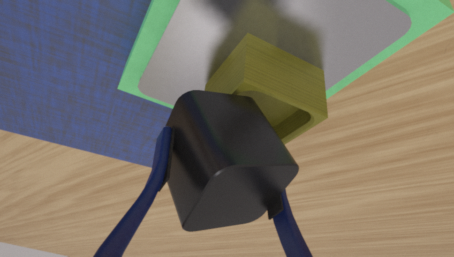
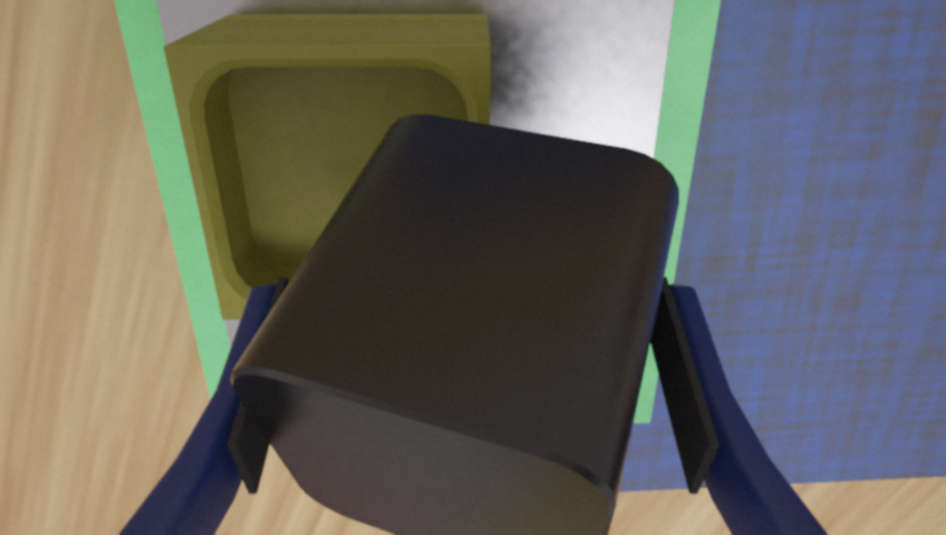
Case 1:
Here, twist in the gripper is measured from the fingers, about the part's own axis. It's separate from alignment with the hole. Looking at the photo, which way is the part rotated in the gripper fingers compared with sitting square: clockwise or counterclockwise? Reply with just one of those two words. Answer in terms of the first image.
counterclockwise

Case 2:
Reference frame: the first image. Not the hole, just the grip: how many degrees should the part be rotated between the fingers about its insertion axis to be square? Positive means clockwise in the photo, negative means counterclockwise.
3.8°

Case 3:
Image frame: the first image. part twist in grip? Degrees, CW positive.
-3.8°

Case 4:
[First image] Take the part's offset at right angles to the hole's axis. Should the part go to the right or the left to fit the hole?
It should go to the right.

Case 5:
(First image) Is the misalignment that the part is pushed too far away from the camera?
No

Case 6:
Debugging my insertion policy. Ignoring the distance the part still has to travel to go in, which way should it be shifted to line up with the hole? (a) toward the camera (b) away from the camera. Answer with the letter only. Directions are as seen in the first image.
b

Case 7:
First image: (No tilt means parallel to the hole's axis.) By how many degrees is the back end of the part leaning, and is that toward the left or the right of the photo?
27.0°, toward the right.

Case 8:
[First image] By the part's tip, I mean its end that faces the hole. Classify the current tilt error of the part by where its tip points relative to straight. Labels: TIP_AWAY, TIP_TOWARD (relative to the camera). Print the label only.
TIP_AWAY

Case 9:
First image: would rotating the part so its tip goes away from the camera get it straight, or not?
no

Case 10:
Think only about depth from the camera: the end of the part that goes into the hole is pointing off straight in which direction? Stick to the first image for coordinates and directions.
Away from the camera
